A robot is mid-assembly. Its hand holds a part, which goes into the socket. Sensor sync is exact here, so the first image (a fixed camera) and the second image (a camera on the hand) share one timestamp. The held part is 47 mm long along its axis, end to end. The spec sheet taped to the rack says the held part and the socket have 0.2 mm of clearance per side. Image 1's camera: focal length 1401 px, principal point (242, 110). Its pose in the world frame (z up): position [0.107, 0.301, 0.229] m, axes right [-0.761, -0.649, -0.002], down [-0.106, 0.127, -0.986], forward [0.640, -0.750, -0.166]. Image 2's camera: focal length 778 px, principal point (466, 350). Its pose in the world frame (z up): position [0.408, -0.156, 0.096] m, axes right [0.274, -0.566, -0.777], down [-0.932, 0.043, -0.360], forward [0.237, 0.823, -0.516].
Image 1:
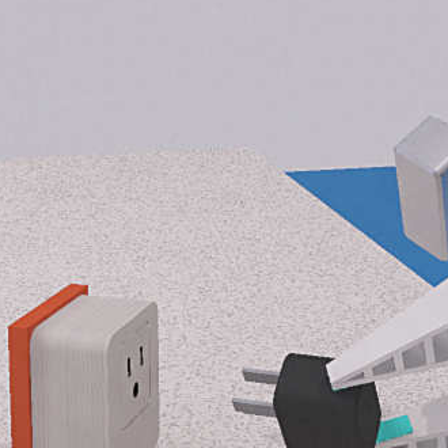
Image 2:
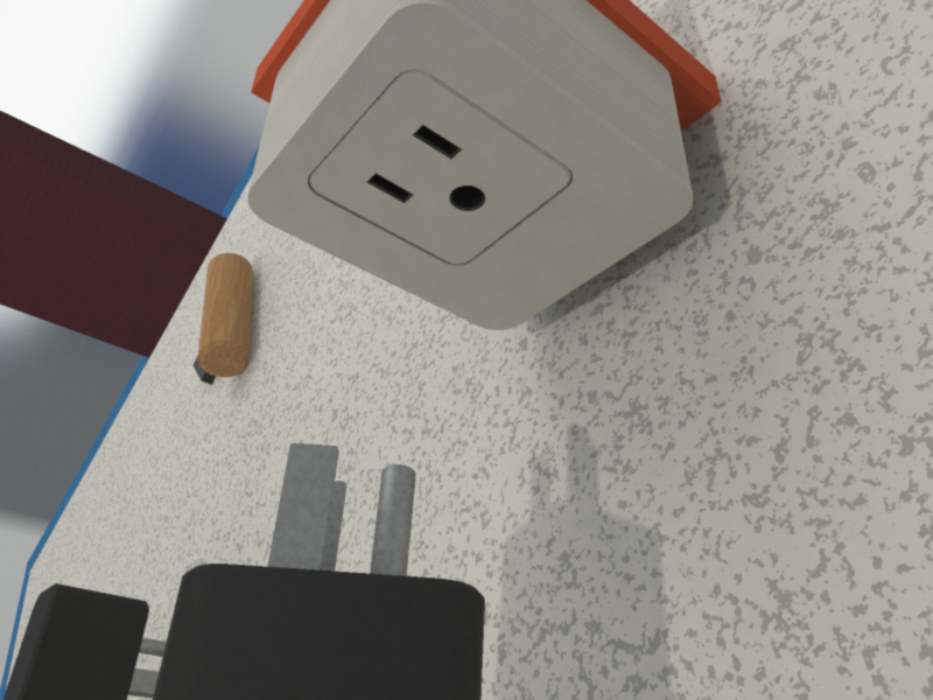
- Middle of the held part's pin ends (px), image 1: (241, 397)
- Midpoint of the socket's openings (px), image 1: (135, 374)
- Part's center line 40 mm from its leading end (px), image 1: (350, 411)
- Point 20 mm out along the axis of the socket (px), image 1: (186, 380)
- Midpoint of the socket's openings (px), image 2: (439, 181)
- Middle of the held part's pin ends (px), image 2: (357, 466)
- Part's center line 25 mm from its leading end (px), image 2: (331, 656)
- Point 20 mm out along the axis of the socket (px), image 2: (433, 279)
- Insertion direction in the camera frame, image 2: [0.02, -0.84, 0.55]
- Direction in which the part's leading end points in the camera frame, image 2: [0.05, -0.86, 0.51]
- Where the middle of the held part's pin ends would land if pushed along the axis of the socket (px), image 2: (383, 223)
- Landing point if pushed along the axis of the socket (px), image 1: (121, 384)
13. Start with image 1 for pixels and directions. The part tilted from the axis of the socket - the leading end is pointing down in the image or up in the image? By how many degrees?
Up, 1 degree
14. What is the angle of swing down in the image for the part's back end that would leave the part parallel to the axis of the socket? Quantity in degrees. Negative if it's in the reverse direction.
-1
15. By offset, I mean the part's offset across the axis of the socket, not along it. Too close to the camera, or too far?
Too close.
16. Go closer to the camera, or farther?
Farther.
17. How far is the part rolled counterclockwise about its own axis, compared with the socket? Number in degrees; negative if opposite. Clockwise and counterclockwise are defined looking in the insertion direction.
36
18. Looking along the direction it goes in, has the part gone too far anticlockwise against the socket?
Yes
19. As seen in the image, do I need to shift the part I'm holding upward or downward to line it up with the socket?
upward
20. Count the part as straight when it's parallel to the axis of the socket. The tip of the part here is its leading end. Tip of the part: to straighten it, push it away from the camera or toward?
Toward
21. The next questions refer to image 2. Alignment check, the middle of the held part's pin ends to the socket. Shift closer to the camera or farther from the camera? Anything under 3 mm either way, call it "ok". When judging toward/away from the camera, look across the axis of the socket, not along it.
Closer
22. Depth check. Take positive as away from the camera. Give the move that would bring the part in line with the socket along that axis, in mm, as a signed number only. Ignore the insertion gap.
-11.2
